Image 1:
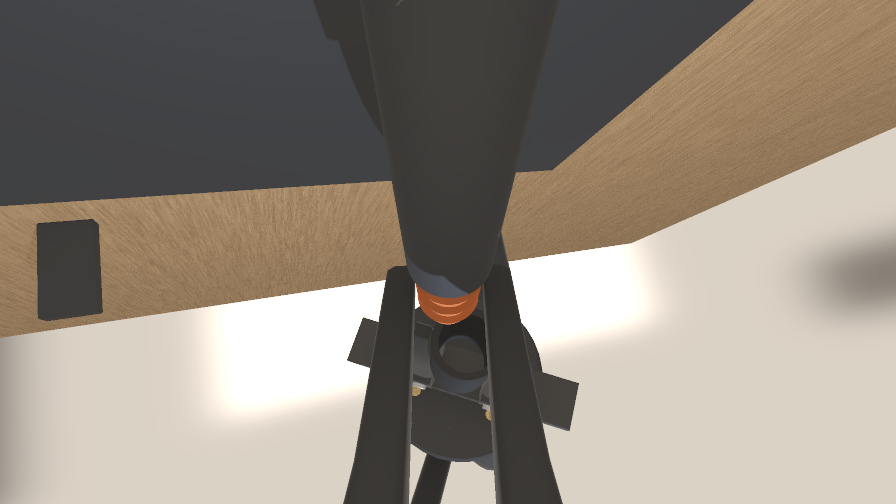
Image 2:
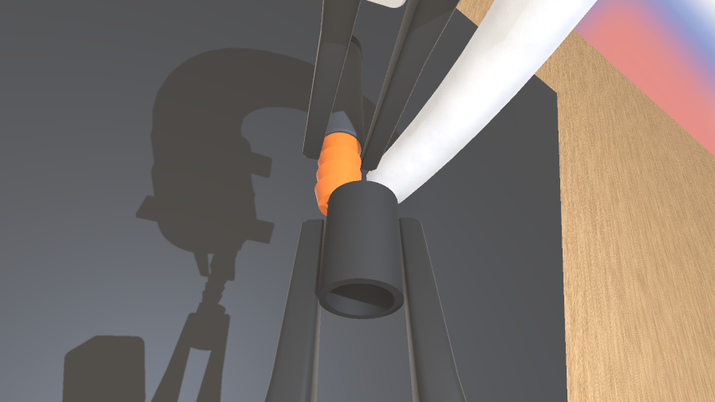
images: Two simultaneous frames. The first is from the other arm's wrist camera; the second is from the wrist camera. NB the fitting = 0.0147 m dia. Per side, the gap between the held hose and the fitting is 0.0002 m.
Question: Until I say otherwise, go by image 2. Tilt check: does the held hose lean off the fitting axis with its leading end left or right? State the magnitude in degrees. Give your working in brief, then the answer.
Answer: Leading end at (362, 204)
20 mm back along its center line: (361, 267)
If it were straight, that would be at (364, 266)
The difference has a component of 2.9 px left
At about 4.23 px/mm, that's 2.9 / 4.23 = 0.7 mm
Its rear end leans asin(0.7 / 20) = 2° that way, so its leading end points right
=> right, 2°

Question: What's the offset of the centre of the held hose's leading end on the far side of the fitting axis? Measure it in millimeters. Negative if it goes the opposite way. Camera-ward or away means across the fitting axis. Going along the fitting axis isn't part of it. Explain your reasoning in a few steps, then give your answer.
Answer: Image 2: leading end at (362, 204), fitting at (337, 206)
Image 1: leading end at (467, 342), fitting at (447, 302)
Let g be the gap along the axis, d the offset away from image 2's camera, and s the offset to the right in image 2
s ≈ 7.2 mm
In image 2 it looks -0.8 mm out along the axis: 0.73 g + 0.68 d - 0.03 s = -0.8
In image 1 it looks 10.1 mm out along the axis: 0.32 g - 0.92 d + 0.21 s = 10.1
Solving: g = 6.0 mm, d = -7.3 mm
=> -7.3

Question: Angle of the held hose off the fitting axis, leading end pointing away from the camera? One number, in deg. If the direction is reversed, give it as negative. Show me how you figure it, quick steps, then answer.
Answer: If it were straight, the held hose would be seen about 47° from end-on
It's seen about 48° from end-on
Its rear end leans 48 - 47 = 1° away from the camera, so its leading end points toward the camera
=> -1
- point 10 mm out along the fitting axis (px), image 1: (447, 314)
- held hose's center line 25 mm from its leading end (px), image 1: (461, 359)
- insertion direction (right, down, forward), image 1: [0.01, -0.43, -0.90]
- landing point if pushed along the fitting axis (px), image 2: (362, 189)
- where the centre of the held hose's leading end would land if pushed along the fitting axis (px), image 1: (468, 336)

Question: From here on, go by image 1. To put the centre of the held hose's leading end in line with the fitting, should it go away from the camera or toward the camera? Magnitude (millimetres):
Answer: away, 8.2 mm

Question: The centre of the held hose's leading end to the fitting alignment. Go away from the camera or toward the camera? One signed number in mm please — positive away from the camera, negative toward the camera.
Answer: 8.2

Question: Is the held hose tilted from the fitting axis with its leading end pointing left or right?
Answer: right

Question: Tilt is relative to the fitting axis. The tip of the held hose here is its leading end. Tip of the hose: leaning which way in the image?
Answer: Right
